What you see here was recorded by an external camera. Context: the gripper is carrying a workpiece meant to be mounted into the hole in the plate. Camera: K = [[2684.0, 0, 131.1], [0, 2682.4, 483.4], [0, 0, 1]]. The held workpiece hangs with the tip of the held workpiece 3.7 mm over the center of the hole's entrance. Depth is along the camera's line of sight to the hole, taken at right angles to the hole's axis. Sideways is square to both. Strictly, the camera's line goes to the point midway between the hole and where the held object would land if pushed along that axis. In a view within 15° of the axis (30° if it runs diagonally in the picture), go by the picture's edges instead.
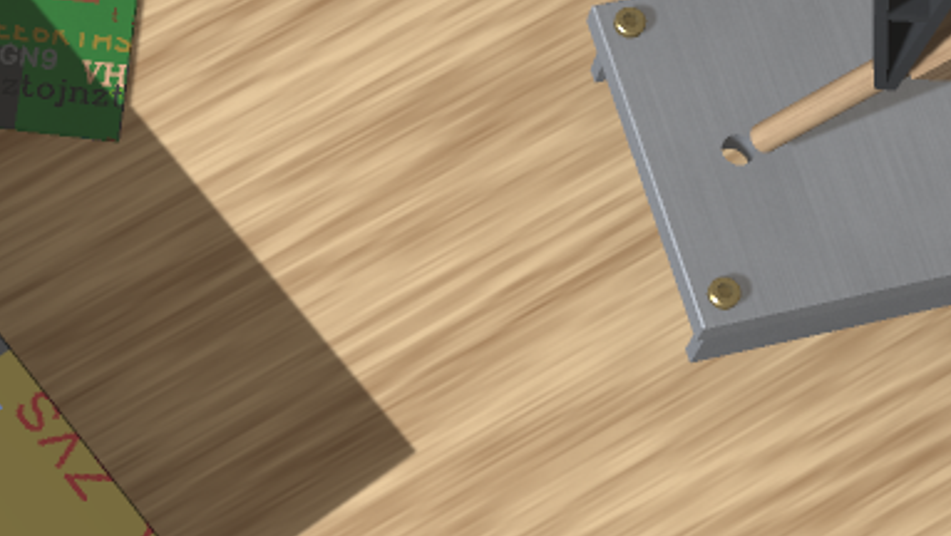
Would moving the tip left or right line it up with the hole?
left

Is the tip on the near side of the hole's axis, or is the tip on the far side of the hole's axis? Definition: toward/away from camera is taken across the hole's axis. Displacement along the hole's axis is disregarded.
far side

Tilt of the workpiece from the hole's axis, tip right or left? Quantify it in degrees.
left, 25 deg

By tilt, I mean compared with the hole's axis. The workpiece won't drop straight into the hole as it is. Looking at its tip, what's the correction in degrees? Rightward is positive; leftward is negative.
+25°

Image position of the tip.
[759, 140]

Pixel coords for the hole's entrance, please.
[738, 149]

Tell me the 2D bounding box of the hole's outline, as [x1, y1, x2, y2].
[721, 134, 755, 164]

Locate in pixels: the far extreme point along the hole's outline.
[745, 136]

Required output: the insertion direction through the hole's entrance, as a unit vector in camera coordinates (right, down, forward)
[-0.03, 0.34, 0.94]

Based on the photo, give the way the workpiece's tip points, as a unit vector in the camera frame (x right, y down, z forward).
[-0.48, 0.27, 0.83]

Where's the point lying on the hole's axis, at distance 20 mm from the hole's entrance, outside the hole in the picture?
[765, 97]

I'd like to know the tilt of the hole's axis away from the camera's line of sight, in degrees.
30 deg

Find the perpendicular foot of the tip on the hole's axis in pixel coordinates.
[743, 140]

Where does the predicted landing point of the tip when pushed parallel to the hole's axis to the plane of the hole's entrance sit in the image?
[754, 149]
